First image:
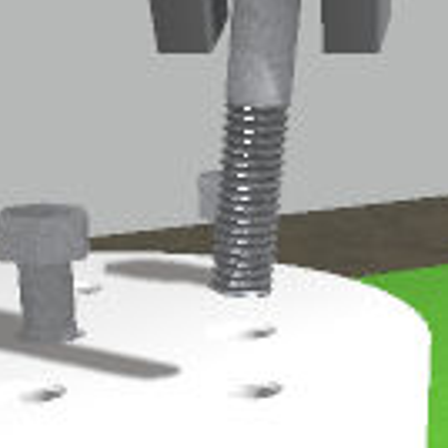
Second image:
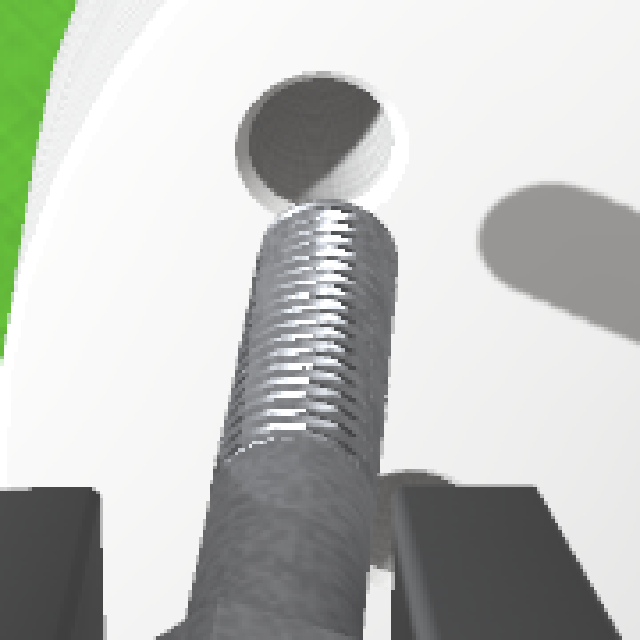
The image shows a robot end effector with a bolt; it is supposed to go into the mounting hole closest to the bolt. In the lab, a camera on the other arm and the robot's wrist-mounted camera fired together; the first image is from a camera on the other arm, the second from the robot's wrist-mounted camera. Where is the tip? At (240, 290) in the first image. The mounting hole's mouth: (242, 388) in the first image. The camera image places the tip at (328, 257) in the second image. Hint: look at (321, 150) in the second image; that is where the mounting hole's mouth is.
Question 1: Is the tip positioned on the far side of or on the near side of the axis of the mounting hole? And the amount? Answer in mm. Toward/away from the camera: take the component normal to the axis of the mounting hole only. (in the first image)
0.1 mm to the far side
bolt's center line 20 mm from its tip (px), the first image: (250, 179)
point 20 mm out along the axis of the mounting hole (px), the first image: (240, 283)
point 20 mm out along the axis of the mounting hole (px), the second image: (329, 265)
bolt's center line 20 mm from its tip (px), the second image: (308, 395)
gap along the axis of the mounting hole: 18.6 mm
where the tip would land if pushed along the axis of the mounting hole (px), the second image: (321, 151)
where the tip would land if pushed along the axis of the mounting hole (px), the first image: (242, 388)
